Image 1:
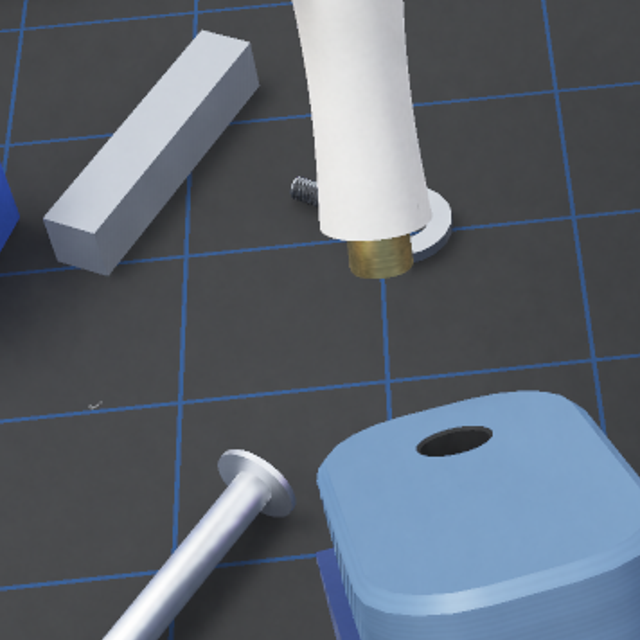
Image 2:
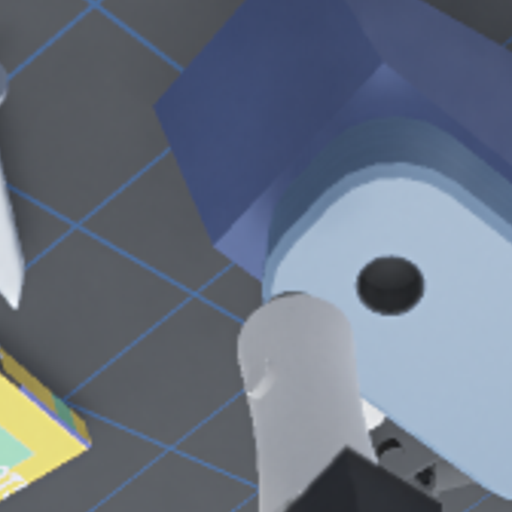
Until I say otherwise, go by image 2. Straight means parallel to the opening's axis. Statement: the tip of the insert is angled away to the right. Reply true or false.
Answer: false
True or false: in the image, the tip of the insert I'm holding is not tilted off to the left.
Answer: False
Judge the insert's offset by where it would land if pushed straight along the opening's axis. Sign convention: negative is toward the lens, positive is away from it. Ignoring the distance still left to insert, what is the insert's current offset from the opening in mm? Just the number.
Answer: -6
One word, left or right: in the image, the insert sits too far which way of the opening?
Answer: left
